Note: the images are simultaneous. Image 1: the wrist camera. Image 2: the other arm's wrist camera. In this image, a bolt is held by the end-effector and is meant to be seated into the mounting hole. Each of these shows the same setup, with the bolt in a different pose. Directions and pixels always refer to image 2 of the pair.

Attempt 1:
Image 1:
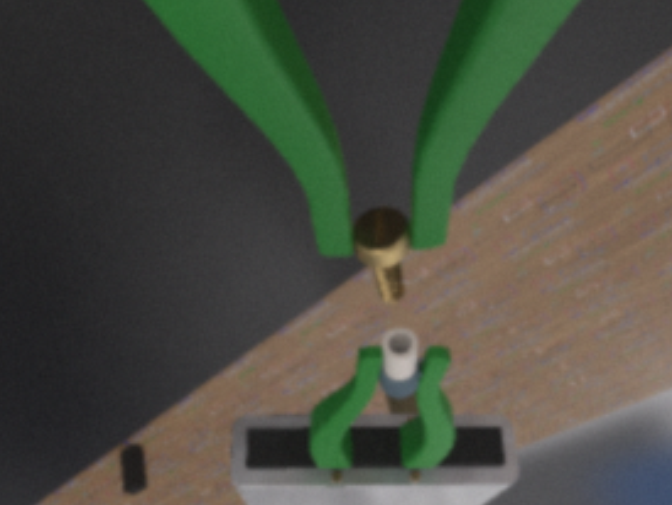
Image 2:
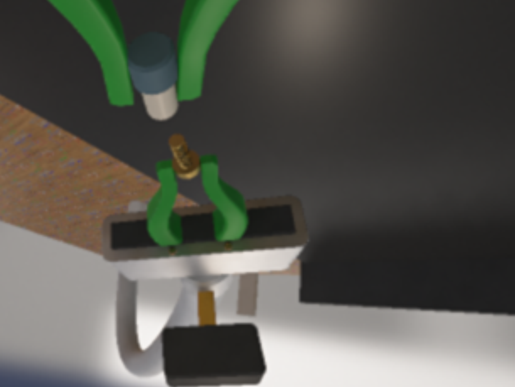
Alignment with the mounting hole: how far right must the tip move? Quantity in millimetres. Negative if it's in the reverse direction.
-2.1

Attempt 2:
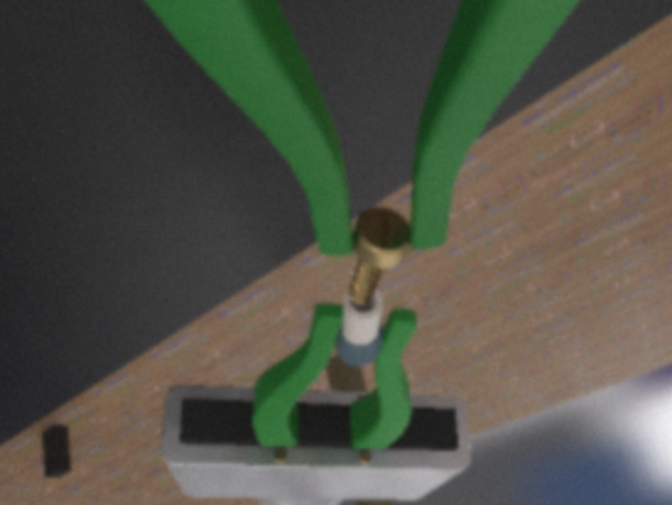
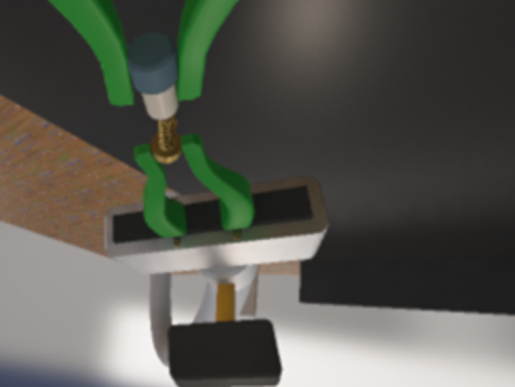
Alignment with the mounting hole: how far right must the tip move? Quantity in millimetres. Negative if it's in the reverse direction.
-0.8

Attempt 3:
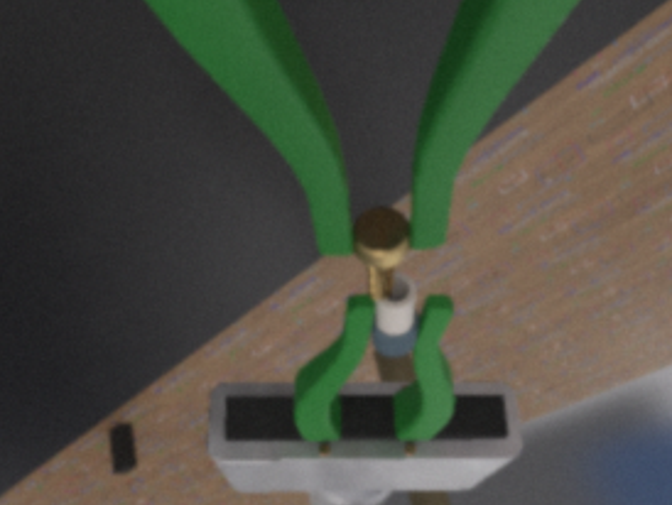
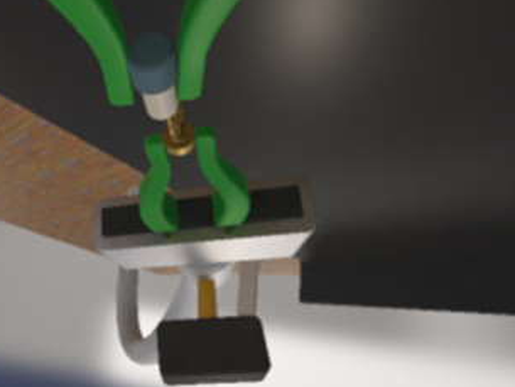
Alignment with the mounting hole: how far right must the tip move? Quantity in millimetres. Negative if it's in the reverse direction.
-3.5

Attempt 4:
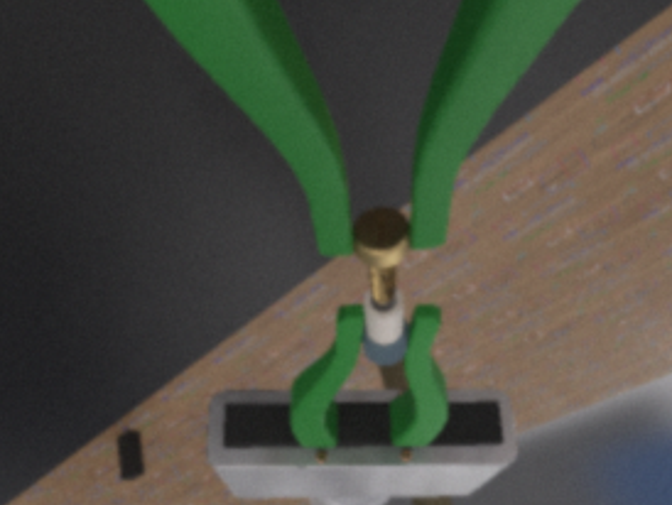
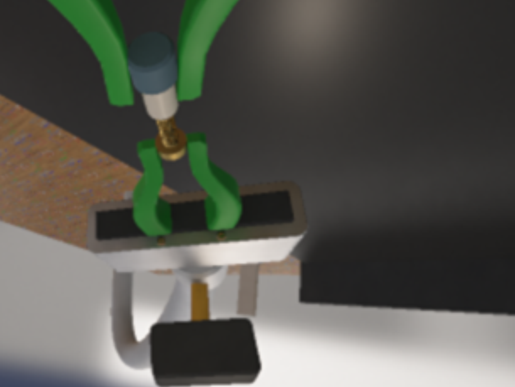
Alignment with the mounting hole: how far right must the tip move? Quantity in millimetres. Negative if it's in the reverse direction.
0.0
